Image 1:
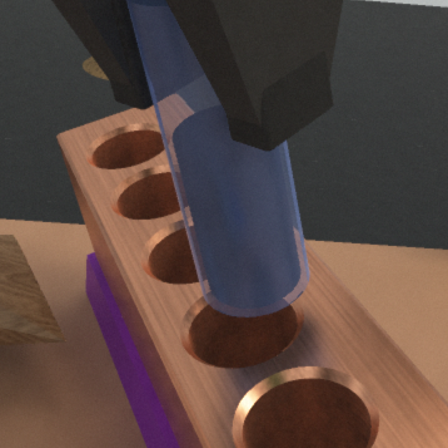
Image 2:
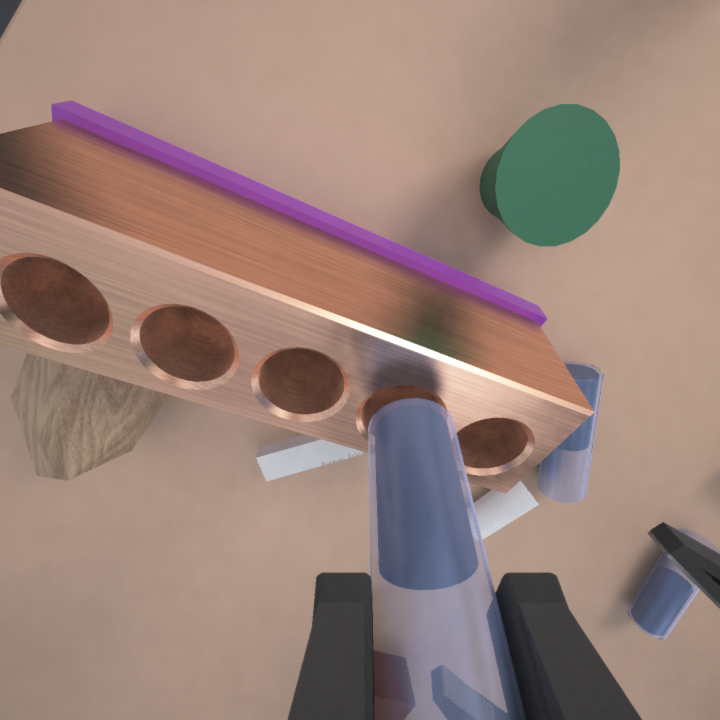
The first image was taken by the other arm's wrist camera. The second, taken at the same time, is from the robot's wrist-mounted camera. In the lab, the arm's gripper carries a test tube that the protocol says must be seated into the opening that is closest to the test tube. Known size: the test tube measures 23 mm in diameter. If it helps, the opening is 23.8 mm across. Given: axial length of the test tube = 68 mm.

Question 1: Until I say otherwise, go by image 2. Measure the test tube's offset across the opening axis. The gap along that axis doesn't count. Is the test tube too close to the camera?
Yes.
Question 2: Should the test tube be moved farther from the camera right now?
Yes
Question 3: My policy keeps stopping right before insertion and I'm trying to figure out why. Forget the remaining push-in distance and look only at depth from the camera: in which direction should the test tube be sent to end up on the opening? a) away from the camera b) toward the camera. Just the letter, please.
a
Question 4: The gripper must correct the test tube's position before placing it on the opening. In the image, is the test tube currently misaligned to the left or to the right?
To the right
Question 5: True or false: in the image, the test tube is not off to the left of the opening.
True
